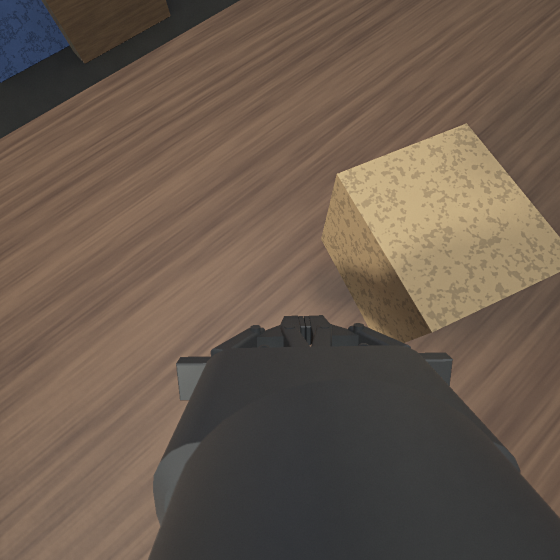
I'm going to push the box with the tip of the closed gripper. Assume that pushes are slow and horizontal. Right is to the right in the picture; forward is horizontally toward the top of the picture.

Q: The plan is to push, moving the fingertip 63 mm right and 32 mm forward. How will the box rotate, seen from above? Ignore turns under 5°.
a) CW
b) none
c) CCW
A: c
